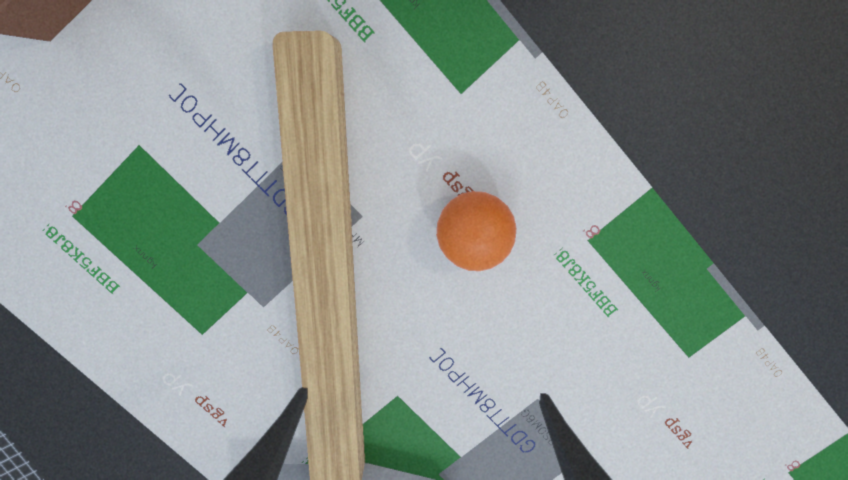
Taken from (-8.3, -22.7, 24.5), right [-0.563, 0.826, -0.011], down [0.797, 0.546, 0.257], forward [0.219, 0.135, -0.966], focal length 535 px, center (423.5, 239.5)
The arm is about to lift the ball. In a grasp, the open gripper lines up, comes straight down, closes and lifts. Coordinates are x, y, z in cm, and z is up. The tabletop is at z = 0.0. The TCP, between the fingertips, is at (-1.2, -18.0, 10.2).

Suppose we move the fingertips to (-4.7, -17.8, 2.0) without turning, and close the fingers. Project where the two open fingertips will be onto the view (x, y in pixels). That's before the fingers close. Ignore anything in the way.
(396, 233) and (556, 237)

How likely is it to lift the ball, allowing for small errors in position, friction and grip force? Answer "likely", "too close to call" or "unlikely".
likely

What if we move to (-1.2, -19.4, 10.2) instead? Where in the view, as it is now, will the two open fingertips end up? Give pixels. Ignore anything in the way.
(267, 368) and (502, 374)

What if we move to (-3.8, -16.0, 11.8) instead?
(411, 389) and (673, 395)
